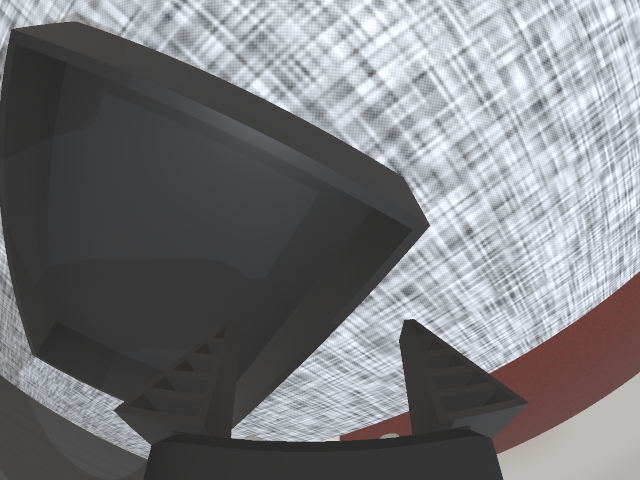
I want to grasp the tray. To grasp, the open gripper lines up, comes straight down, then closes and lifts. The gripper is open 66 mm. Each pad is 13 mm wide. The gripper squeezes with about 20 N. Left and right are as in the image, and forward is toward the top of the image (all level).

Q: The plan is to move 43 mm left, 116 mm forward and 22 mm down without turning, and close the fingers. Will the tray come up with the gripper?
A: No

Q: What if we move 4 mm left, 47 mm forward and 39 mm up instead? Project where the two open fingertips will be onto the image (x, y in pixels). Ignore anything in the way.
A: (161, 334) and (453, 331)

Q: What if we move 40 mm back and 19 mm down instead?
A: (257, 352) and (381, 349)

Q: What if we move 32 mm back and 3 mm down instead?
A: (250, 369) and (388, 367)

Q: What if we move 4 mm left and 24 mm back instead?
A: (239, 364) and (383, 363)

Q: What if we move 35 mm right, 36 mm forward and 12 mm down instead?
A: (325, 243) and (494, 240)

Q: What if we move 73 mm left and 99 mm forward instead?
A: (4, 112) and (159, 64)
